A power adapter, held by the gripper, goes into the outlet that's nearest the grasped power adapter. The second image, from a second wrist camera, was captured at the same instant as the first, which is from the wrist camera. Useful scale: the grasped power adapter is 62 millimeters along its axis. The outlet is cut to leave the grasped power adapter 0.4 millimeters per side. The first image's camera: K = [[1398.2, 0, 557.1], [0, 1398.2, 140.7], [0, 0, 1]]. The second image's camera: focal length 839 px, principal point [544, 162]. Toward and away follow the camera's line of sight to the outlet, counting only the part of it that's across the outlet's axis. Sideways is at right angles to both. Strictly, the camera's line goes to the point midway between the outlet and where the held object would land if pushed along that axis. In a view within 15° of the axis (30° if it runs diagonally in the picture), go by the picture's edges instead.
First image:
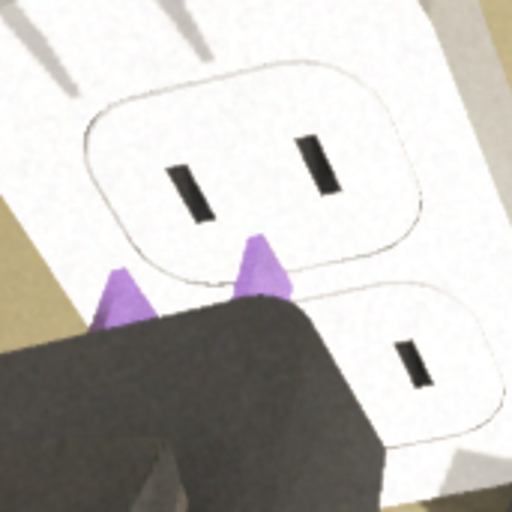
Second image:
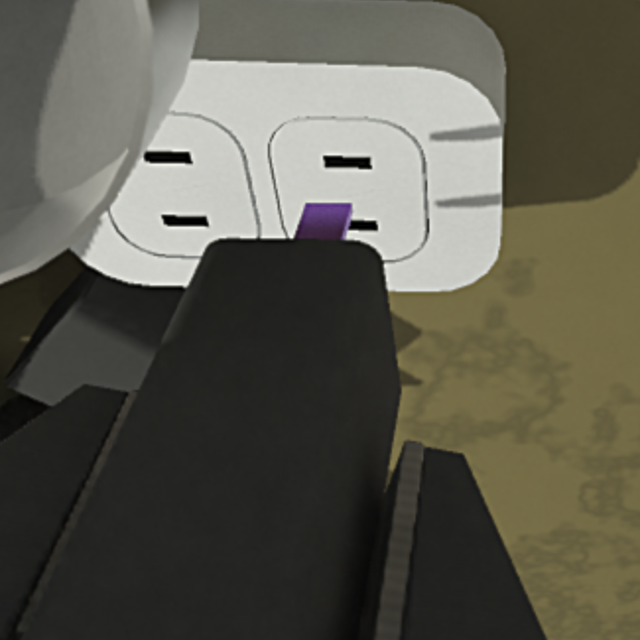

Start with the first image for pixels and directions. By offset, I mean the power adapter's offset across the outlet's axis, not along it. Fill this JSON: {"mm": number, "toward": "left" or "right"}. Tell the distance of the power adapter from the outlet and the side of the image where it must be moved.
{"mm": 1.9, "toward": "right"}
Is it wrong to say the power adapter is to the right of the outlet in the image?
Yes
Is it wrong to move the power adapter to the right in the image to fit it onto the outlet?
No
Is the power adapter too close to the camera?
No.
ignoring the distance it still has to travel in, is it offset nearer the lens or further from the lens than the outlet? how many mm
further from the lens, 1.1 mm
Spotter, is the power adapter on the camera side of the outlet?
No
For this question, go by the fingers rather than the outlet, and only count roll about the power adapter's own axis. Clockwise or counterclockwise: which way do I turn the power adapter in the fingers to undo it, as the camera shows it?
clockwise
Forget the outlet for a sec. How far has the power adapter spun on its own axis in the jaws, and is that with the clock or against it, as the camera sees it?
17 degrees against the clock
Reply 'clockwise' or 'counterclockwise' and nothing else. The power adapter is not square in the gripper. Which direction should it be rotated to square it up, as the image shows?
clockwise
